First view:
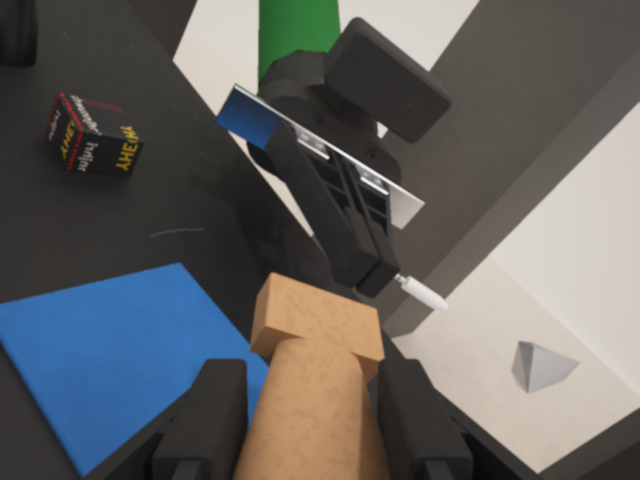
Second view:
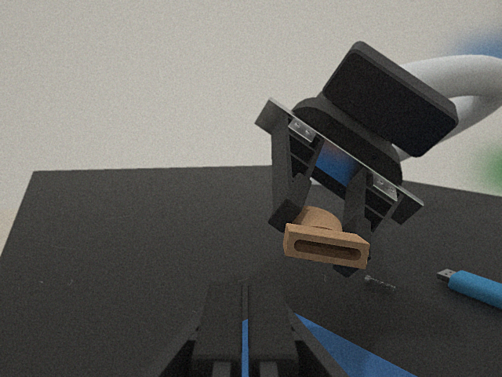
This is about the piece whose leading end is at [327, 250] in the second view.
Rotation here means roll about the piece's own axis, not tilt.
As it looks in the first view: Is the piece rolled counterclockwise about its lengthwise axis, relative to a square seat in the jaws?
no
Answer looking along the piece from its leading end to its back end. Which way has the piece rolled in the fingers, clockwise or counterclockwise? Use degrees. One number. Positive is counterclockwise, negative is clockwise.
26
